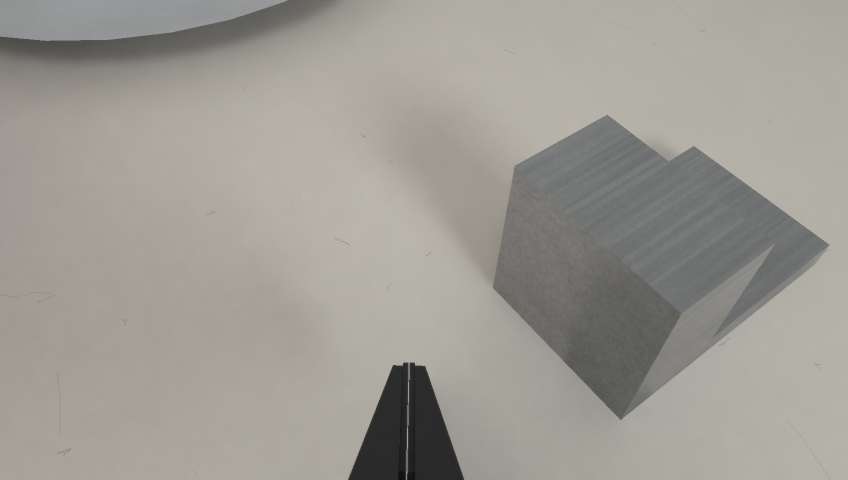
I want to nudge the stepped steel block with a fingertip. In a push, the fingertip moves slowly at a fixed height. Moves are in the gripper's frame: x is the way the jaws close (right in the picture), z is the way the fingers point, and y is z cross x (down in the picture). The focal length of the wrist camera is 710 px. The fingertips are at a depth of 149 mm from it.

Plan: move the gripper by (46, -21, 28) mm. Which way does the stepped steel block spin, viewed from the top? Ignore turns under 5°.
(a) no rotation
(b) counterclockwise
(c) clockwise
a

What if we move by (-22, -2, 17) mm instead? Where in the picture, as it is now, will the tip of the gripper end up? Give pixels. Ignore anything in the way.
(314, 352)

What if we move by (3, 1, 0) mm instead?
(424, 401)
